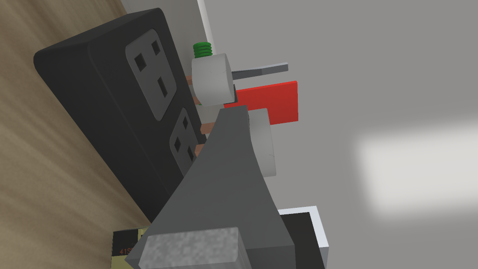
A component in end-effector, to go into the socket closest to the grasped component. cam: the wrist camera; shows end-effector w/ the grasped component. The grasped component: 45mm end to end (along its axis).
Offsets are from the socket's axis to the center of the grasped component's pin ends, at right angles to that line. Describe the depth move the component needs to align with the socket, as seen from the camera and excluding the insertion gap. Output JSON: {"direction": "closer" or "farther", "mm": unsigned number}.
{"direction": "closer", "mm": 5.9}
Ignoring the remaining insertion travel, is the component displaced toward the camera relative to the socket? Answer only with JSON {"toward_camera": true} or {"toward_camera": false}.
{"toward_camera": false}
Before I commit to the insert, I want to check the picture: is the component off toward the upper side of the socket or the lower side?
It's off toward the lower side in the picture.
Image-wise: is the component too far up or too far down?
Too far down
